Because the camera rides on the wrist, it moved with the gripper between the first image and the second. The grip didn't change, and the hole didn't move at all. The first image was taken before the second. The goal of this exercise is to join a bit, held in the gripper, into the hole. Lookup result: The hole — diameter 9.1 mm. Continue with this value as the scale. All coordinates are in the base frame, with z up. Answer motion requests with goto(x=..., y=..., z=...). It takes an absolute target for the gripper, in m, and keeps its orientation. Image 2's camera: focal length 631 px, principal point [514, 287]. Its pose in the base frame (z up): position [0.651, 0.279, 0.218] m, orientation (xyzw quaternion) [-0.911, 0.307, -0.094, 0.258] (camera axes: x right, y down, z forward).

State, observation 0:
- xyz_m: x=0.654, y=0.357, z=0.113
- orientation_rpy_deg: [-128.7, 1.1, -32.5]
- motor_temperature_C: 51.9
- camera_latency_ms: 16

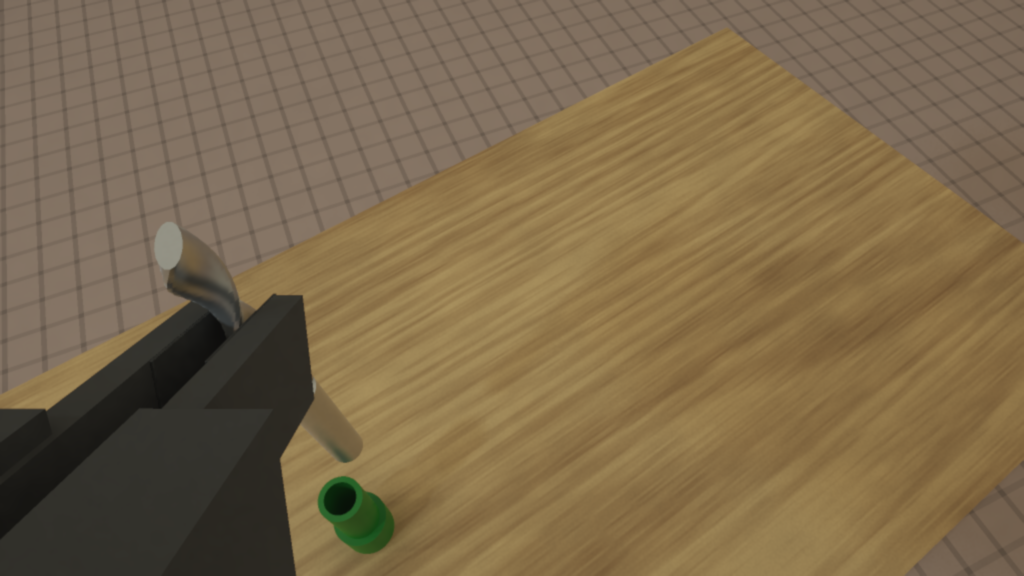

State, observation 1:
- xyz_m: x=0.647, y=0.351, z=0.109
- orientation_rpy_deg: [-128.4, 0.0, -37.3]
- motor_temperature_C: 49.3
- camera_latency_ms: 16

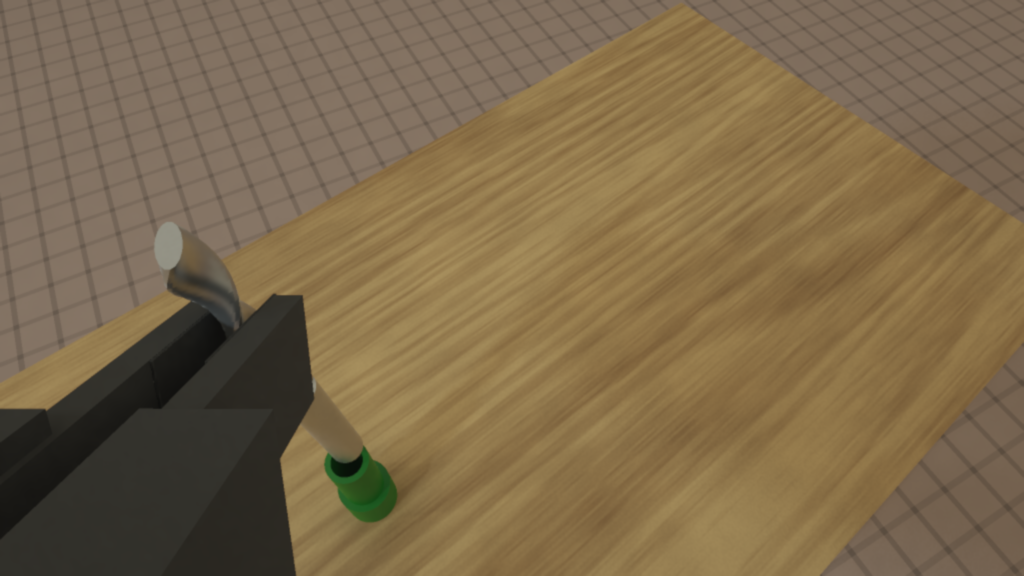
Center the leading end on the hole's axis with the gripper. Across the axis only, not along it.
goto(x=0.645, y=0.350, z=0.109)
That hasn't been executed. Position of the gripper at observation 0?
x=0.654, y=0.357, z=0.113
